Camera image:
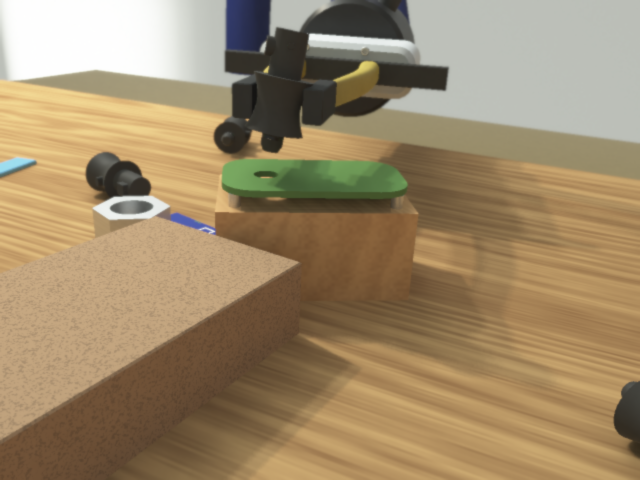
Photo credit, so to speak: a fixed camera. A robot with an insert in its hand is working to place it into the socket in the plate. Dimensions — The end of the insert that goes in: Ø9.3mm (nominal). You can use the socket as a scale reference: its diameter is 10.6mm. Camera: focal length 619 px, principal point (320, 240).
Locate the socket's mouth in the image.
(266, 174)

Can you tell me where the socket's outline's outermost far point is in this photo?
(266, 170)

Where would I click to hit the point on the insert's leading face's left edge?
(262, 149)

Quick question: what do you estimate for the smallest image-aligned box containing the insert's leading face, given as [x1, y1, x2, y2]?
[262, 149, 277, 153]

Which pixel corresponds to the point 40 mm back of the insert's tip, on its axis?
(288, 52)

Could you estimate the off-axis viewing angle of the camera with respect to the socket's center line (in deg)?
73°

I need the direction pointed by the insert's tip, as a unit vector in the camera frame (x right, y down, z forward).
[-0.21, 0.94, 0.28]

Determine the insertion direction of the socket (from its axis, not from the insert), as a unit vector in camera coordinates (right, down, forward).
[-0.05, 0.92, 0.39]

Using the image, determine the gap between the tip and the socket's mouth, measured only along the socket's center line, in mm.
10 mm

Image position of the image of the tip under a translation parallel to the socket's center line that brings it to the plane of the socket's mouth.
(269, 175)

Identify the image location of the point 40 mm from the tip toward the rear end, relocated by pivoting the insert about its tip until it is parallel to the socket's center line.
(271, 51)

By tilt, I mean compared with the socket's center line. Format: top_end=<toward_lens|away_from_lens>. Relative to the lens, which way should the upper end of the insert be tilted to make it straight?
top_end=toward_lens

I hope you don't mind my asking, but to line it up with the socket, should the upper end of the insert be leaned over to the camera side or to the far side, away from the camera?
Camera side

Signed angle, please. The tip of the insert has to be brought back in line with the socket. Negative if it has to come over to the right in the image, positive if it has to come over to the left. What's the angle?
-10°
